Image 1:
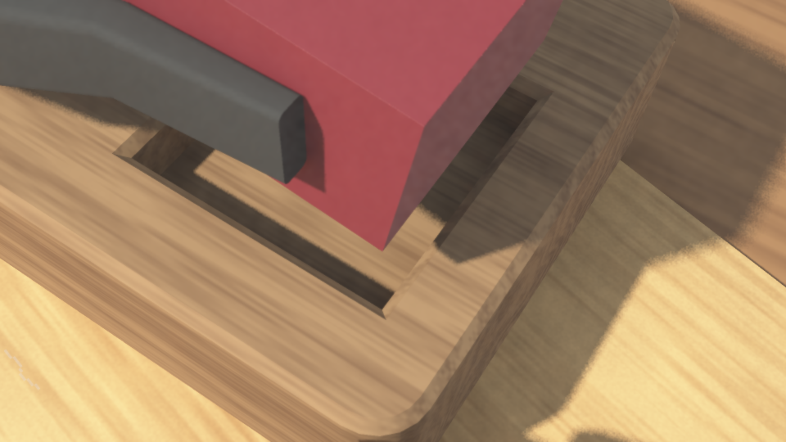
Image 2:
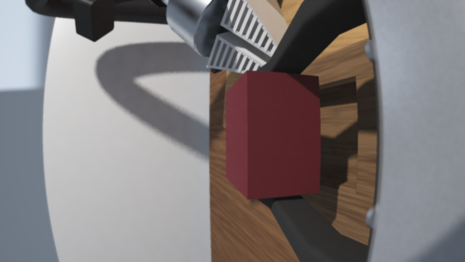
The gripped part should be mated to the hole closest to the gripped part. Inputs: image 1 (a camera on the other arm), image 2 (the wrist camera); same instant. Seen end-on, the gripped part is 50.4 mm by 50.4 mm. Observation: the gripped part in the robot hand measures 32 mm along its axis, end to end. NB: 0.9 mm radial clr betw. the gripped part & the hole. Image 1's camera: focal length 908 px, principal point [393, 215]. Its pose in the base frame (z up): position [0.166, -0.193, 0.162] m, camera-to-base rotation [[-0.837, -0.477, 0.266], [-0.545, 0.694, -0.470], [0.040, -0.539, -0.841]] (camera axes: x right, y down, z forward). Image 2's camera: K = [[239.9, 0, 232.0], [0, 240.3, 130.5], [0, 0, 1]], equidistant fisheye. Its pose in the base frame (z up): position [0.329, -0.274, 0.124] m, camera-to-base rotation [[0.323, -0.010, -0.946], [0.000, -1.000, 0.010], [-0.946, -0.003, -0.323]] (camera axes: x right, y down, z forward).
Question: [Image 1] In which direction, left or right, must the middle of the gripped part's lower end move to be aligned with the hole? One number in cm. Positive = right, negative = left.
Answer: 0.02
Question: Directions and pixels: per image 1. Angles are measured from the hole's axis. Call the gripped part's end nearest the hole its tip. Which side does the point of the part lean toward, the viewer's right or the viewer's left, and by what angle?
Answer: The viewer's left, 7°
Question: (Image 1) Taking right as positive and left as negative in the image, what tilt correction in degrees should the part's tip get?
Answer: 7°
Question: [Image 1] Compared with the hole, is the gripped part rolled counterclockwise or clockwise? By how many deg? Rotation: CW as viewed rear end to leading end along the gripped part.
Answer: 0 degrees
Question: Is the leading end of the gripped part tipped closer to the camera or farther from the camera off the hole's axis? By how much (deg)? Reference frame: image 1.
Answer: Farther, 4 degrees
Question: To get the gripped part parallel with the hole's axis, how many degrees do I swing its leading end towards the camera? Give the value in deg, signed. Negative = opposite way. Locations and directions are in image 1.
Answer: 4
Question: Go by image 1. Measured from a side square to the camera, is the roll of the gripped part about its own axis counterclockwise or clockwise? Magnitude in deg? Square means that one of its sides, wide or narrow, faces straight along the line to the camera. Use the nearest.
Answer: Clockwise, 27 degrees
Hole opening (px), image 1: [340, 121]
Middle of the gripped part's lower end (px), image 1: [338, 54]
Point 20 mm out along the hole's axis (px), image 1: [339, 42]
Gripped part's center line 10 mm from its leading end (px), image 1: [345, 12]
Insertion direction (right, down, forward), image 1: [-0.04, 0.54, 0.84]
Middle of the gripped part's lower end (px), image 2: [295, 134]
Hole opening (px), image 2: [321, 135]
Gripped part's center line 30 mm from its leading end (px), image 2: [239, 134]
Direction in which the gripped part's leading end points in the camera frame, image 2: [0.98, 0.00, 0.19]
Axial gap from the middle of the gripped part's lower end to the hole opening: 1.77 cm
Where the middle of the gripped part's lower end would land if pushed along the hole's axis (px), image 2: [321, 134]
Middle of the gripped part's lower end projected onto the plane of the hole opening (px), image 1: [339, 122]
